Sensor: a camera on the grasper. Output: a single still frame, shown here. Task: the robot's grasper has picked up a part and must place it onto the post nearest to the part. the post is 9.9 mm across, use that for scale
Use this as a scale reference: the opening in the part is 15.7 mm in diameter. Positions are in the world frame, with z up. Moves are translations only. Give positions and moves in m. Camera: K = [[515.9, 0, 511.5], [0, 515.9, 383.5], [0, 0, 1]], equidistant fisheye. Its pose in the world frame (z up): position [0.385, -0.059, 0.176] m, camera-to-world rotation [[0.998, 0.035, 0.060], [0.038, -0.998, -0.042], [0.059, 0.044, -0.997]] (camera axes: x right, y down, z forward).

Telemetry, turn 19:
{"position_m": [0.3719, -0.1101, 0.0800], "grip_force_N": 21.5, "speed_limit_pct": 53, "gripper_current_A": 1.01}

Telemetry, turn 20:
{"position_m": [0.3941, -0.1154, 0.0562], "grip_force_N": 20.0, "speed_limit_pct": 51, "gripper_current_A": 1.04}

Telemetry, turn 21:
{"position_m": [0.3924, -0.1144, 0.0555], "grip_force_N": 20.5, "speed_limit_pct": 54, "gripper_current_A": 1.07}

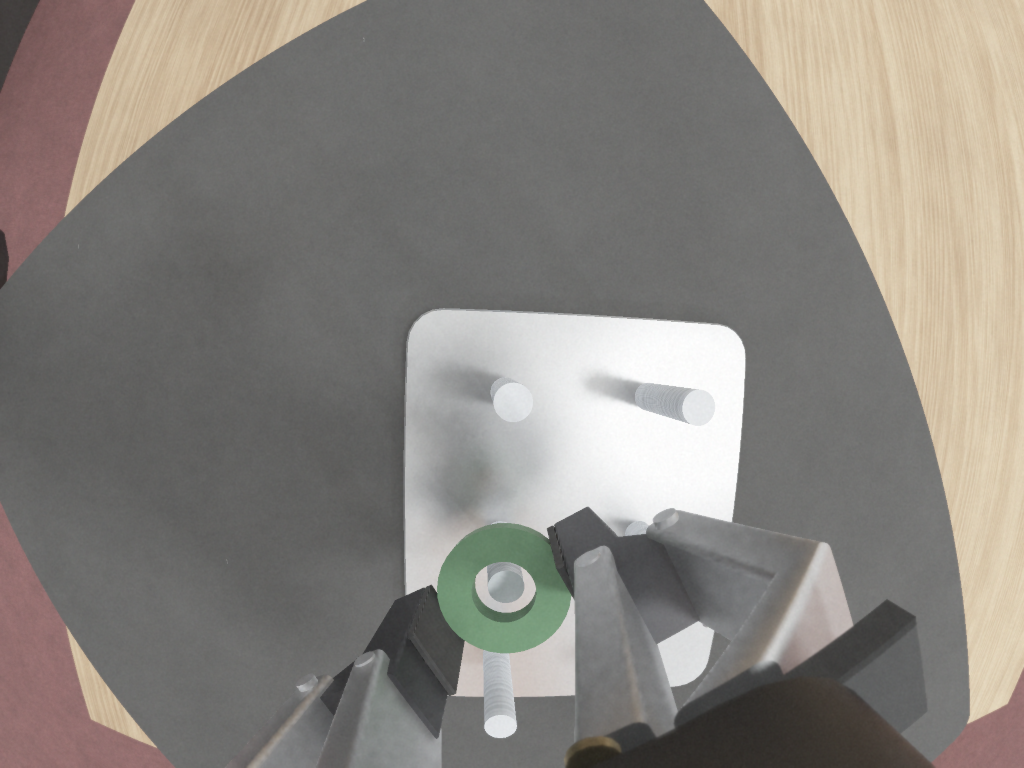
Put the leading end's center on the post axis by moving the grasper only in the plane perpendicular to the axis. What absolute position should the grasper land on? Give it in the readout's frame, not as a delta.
[0.3929, -0.1178, 0.0555]

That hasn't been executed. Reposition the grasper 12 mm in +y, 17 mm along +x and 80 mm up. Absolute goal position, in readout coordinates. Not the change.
[0.4094, -0.1024, 0.1355]
